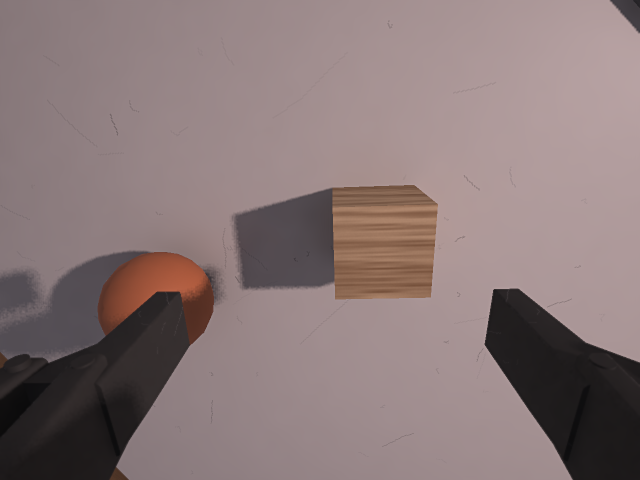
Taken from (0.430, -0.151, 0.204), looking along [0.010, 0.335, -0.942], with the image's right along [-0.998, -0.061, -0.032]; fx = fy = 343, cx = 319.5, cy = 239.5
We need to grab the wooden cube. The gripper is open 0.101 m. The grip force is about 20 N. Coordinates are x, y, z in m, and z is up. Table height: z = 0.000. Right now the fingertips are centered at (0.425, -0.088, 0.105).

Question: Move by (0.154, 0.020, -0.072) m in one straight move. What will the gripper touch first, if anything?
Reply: The ball
